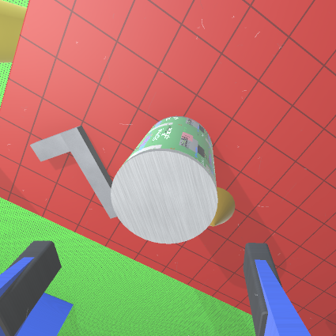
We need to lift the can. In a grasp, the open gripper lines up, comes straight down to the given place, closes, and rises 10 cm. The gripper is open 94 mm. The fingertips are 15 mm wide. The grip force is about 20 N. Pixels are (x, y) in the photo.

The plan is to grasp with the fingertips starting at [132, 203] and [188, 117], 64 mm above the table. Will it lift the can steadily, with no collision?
Yes.
